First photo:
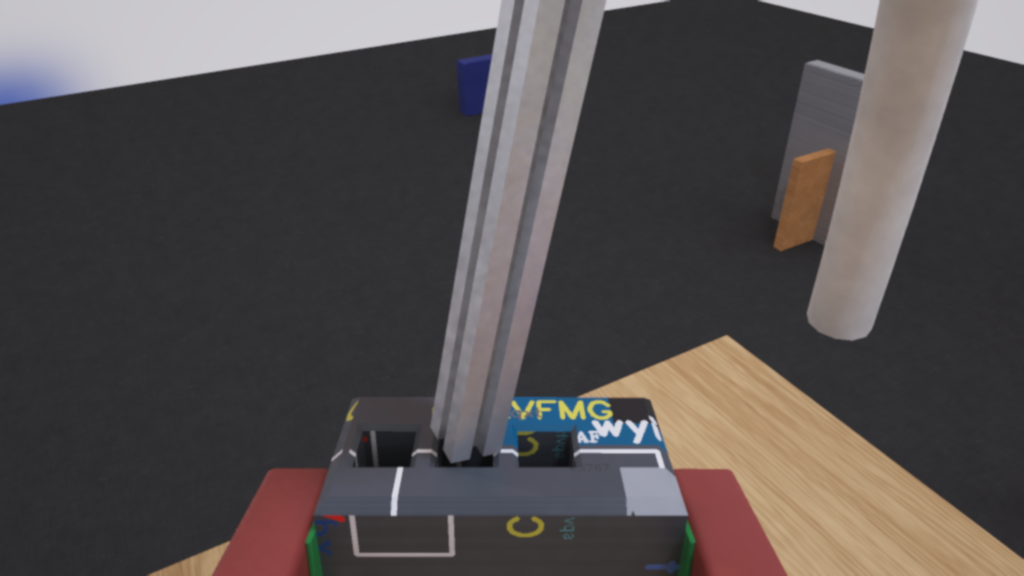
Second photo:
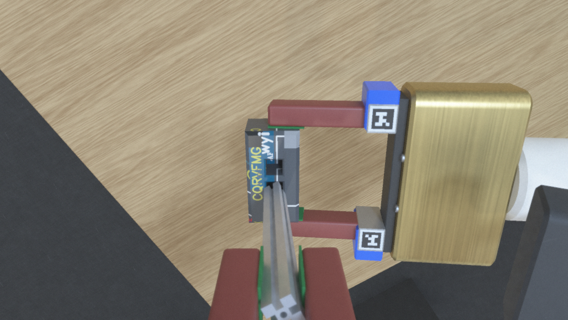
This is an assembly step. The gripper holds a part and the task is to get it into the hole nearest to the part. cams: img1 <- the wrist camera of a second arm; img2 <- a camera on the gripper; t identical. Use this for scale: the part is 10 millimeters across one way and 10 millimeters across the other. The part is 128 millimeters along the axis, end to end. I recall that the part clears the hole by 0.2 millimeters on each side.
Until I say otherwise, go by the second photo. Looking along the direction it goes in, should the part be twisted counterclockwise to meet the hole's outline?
No.

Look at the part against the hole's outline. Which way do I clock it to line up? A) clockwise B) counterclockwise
A

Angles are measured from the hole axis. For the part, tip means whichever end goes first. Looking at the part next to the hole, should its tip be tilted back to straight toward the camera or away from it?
Its tip should be tilted back toward the camera.

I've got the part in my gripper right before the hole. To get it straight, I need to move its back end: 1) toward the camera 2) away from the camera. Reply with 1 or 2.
2

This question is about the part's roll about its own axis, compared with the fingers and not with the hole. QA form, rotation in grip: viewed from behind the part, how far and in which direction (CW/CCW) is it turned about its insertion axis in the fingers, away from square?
27° CCW

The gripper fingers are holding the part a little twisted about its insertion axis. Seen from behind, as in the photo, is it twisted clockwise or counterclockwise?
Counterclockwise

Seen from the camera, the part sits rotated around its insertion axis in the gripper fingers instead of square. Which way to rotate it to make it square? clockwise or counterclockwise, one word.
clockwise
